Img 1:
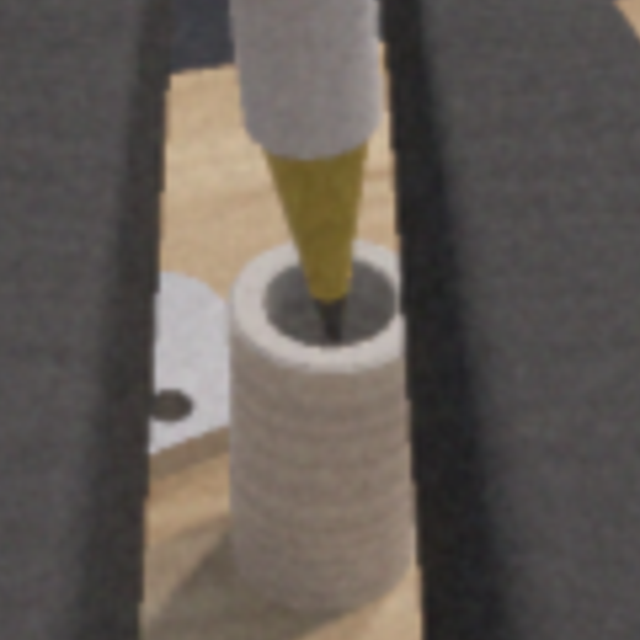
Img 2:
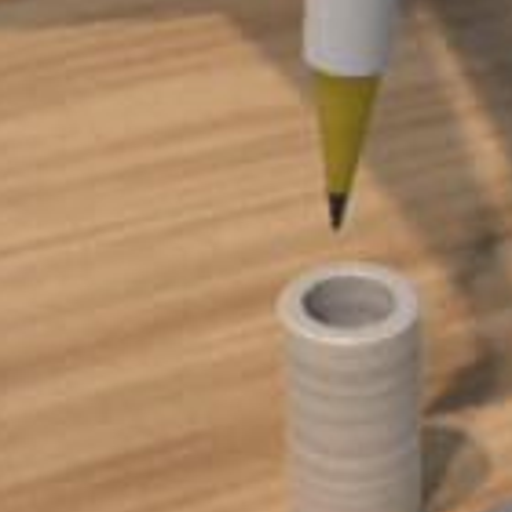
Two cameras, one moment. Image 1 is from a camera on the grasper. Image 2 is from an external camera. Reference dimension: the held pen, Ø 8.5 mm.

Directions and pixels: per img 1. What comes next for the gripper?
Swing the held pen's back end 5 deg right, pivoting on its bottom. Move the held pen 7.7 mm away from the camera. Then slide it straight in.
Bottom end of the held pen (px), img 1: [334, 339]
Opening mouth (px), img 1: [329, 299]
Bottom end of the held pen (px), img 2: [335, 228]
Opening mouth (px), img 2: [349, 299]
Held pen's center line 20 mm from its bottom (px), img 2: [347, 55]
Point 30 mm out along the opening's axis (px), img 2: [342, 33]
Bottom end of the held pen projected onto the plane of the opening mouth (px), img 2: [336, 257]
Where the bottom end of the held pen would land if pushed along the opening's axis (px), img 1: [333, 375]
